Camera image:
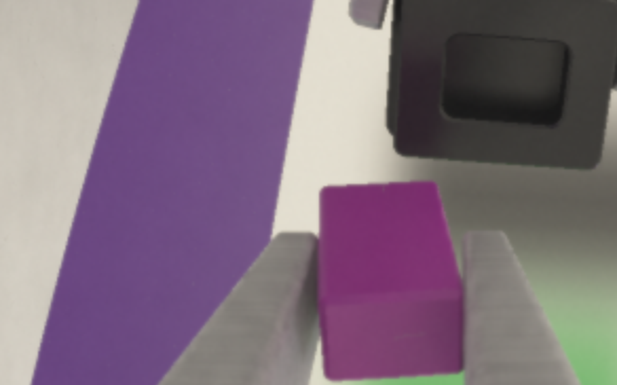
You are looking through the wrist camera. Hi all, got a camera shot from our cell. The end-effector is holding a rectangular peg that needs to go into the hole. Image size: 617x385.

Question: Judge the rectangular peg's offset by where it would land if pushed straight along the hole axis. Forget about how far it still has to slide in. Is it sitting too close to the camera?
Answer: No

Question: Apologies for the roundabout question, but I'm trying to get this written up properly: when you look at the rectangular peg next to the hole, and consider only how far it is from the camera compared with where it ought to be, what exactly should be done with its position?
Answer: Move it closer to the camera

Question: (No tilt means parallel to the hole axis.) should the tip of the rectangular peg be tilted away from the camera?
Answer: no

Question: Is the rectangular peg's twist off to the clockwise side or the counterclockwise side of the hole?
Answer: counterclockwise

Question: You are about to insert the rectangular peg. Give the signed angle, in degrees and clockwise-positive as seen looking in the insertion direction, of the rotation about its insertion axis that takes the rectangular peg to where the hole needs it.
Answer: +5°

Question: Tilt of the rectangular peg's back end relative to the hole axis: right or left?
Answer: Right

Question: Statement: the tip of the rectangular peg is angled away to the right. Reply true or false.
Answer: false
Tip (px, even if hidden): (379, 218)
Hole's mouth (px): (505, 82)
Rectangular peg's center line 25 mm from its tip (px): (391, 321)
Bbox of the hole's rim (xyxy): [440, 34, 571, 127]
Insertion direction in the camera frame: [0.02, -0.42, 0.91]
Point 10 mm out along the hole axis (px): (509, 110)
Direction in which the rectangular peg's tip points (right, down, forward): [-0.09, -0.38, 0.92]
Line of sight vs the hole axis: 20°
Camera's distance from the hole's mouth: 13.8 cm
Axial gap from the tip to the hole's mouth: 14.2 mm
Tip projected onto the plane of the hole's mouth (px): (385, 169)
